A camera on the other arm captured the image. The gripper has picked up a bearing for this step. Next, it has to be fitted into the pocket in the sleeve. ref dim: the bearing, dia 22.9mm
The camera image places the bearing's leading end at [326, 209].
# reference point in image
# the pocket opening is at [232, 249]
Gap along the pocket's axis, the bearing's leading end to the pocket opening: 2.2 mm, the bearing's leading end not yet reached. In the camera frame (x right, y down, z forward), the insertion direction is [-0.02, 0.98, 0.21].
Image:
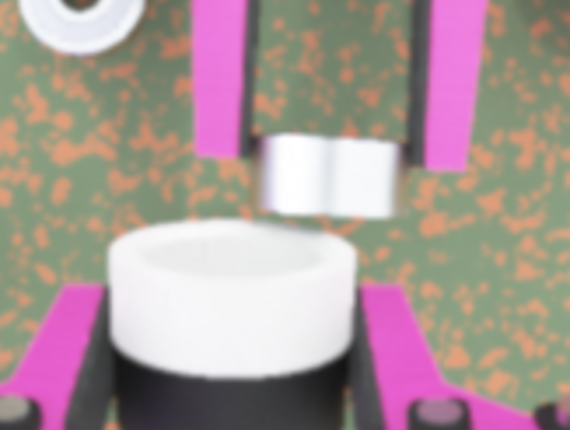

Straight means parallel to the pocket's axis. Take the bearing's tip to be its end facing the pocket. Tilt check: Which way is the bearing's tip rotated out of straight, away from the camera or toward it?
The tip is rotated 10° toward the camera.
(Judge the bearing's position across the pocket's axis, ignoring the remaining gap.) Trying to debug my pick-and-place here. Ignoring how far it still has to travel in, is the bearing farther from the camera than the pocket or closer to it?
Farther
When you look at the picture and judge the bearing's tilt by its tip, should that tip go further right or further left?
The tip should go further right.
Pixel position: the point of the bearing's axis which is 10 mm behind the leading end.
[330, 140]
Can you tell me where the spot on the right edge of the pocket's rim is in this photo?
[323, 251]
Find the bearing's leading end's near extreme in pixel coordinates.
[331, 214]
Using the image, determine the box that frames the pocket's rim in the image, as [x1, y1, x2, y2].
[141, 227, 323, 275]
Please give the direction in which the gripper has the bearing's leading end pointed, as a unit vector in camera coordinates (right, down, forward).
[-0.06, 1.00, 0.04]
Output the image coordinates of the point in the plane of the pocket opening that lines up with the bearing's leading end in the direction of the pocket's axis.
[326, 224]
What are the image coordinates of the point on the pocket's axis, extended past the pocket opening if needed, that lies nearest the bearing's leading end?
[232, 233]
